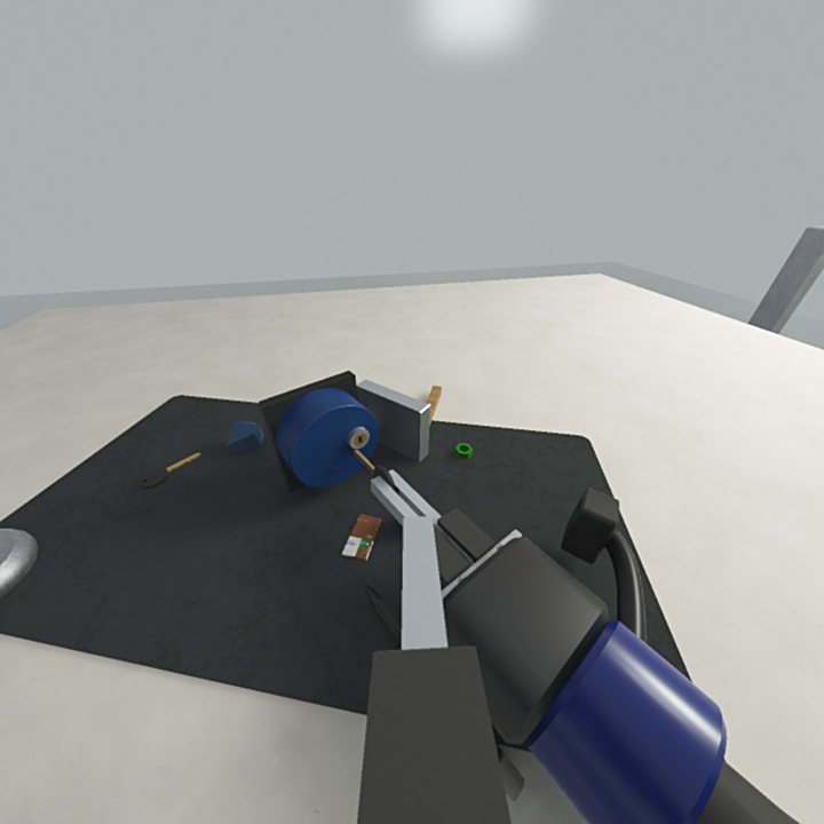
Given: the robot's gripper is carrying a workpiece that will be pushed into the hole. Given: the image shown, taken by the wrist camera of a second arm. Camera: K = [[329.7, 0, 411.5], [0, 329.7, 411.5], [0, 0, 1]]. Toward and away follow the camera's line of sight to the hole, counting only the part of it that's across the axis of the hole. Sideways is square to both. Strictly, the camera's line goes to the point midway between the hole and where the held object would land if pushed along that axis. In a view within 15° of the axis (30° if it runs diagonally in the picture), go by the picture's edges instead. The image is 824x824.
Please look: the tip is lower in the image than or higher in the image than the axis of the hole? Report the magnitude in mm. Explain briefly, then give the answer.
Tip at (354, 451), hole at (360, 439)
Gap along the axis ≈ 0.1 mm
Pushed straight in, it lands at (354, 451)
Its miss has a component of 12.6 px toward the bottom of the picture
Scale that way ≈ 1.17 px/mm
Offset = 12.6 / 1.17 = 10.8 mm
Final answer: 10.8 mm lower
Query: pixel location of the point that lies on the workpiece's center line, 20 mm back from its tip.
(367, 464)
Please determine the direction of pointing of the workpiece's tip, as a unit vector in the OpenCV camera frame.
[-0.63, -0.46, 0.63]
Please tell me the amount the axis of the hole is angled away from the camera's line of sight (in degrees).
47
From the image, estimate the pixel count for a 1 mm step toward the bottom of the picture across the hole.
1.2
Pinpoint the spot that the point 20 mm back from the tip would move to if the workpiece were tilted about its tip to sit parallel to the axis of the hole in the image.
(367, 464)
